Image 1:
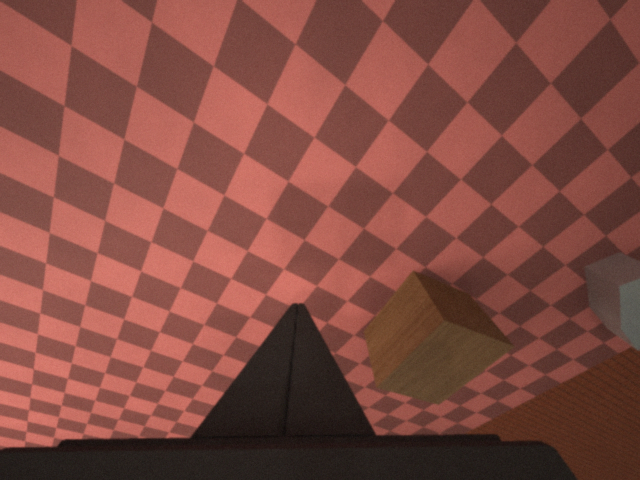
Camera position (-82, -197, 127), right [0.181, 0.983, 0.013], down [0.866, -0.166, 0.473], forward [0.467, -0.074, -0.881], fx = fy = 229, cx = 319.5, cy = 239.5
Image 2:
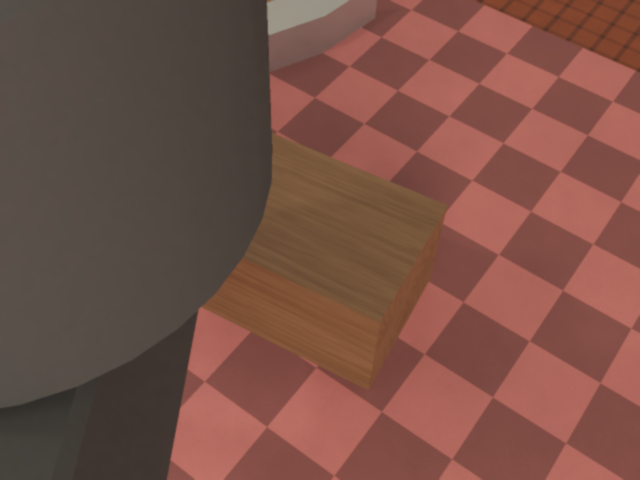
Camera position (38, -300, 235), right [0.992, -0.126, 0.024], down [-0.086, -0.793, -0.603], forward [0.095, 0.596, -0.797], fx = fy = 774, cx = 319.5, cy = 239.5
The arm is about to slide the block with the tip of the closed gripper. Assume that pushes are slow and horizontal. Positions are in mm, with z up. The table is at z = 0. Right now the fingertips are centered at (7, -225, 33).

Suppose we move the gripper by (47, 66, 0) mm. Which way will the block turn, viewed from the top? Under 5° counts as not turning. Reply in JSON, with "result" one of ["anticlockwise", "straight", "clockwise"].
{"result": "straight"}

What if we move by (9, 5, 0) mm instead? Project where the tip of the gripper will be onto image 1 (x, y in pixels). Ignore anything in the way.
(310, 315)

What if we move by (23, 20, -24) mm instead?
(336, 300)

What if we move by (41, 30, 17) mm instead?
(365, 374)

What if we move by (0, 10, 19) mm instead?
(316, 331)

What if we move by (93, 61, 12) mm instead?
(415, 405)

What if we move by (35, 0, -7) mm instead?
(311, 337)

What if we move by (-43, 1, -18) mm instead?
(284, 222)
